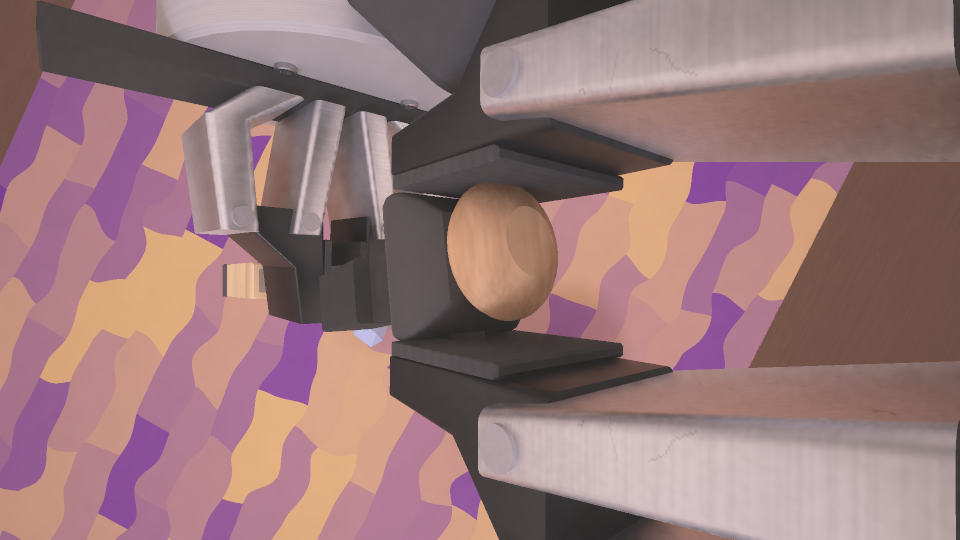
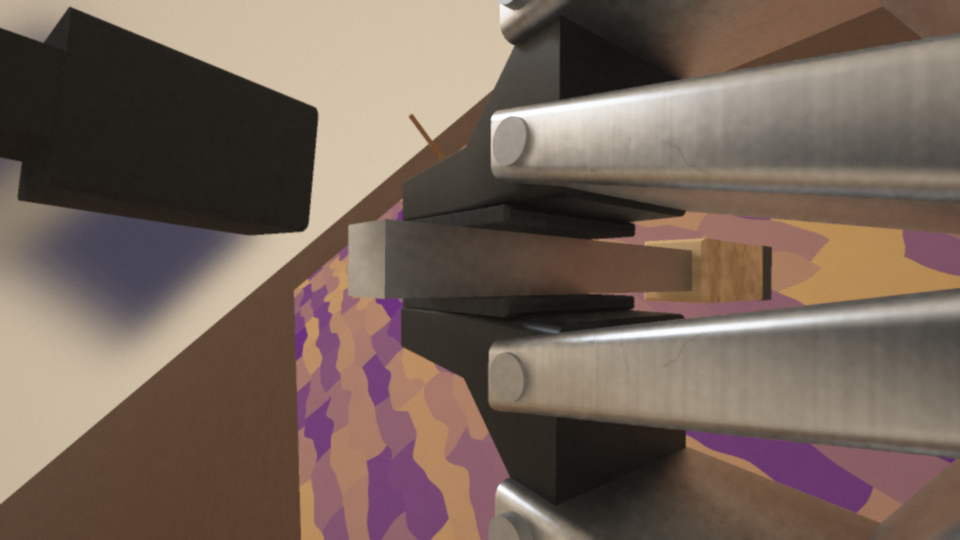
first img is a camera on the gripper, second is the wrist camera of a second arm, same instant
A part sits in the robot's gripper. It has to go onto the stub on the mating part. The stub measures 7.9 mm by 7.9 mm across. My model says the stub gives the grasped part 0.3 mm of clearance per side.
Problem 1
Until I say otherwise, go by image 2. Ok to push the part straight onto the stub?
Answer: No. Tilt the part's back end 6° toward the bottom of the picture and 9° away from the viewer, pivoting on its leading end. Shift the part 7.8 mm toward the bottom of the picture and 5.6 mm toward the viewer. Then slide it straight on.
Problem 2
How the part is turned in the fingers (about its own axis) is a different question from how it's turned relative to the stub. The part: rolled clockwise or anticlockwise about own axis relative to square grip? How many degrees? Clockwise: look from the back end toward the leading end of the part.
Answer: 0°
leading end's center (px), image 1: (347, 302)
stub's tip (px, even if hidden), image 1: (366, 281)
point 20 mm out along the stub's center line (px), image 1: (412, 282)
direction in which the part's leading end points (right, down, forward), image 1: [-0.59, 0.18, 0.78]
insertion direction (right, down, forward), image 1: [-0.66, 0.01, 0.75]
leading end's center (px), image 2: (282, 175)
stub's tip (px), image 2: (365, 259)
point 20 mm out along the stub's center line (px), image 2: (131, 251)
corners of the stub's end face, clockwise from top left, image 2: (348, 224), (385, 218), (384, 298), (347, 295)
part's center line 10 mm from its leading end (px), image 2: (173, 147)
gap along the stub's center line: 7.1 mm
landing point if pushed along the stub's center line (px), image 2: (346, 185)
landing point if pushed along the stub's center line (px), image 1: (333, 301)
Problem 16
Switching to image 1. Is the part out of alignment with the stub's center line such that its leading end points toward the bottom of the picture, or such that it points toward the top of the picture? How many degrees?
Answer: 10° down
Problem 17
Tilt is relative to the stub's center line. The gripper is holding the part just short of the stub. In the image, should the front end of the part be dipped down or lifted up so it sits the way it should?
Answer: up
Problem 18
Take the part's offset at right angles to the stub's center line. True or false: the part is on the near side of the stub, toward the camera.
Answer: True
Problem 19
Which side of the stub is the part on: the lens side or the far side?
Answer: the lens side
